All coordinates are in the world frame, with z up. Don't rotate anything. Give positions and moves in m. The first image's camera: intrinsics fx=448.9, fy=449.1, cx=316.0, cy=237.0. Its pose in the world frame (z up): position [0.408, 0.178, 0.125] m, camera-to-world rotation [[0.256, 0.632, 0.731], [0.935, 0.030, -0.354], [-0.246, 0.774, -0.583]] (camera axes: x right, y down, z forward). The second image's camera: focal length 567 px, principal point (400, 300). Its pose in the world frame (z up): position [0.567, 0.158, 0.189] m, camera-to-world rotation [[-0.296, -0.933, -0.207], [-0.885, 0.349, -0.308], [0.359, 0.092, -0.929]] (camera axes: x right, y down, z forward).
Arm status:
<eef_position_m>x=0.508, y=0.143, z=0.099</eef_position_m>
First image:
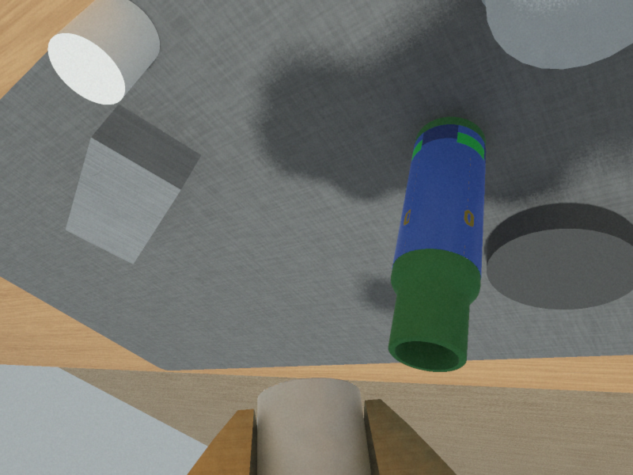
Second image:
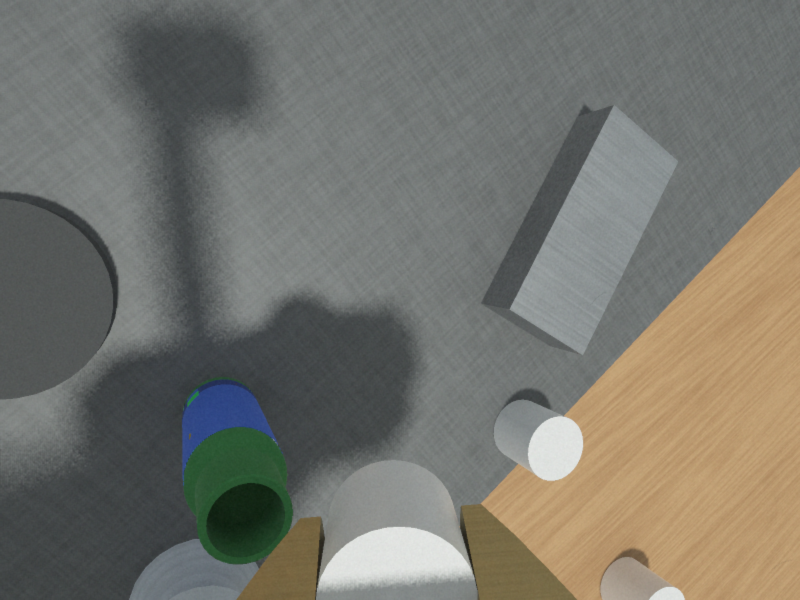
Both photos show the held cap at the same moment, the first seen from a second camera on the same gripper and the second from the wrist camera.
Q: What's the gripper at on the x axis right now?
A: 0.508
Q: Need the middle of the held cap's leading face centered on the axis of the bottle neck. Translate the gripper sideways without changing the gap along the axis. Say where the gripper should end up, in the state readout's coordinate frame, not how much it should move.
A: x=0.513, y=0.168, z=0.099
